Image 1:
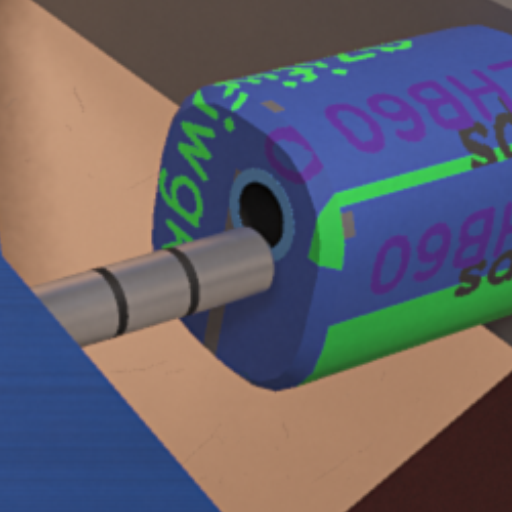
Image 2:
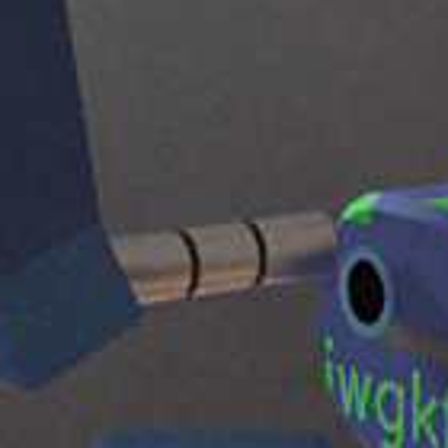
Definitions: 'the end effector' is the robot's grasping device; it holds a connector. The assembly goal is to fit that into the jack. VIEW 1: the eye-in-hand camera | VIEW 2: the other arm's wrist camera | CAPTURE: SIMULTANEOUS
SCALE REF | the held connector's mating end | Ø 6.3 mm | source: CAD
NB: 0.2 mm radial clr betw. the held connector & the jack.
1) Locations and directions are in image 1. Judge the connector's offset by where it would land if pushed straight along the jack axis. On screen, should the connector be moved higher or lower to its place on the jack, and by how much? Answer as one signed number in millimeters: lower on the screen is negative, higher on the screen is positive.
+4 mm
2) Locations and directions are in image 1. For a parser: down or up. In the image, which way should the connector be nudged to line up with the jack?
up
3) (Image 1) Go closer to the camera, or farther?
Farther.
